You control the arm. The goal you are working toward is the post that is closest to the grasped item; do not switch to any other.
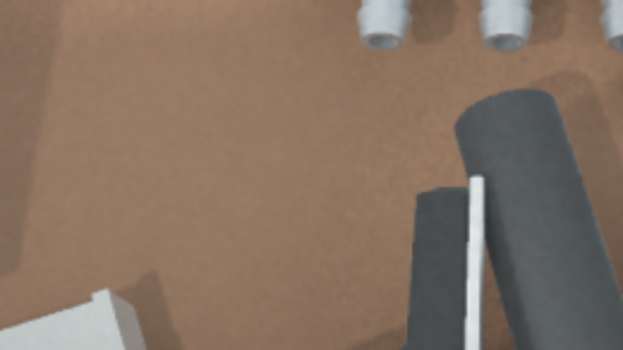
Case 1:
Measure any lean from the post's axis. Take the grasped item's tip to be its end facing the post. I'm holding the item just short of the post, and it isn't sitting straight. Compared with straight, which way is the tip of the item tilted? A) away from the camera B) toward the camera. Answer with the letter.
A

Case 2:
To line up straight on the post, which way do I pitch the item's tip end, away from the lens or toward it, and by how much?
Toward the lens, 5.7°

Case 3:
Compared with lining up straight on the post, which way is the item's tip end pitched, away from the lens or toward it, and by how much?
Away from the lens, 5.7°

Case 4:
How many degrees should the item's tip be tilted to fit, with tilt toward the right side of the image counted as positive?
15.3°

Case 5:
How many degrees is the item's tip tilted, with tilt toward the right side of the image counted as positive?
-15.3°

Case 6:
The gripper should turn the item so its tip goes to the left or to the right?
So the tip goes to the right.
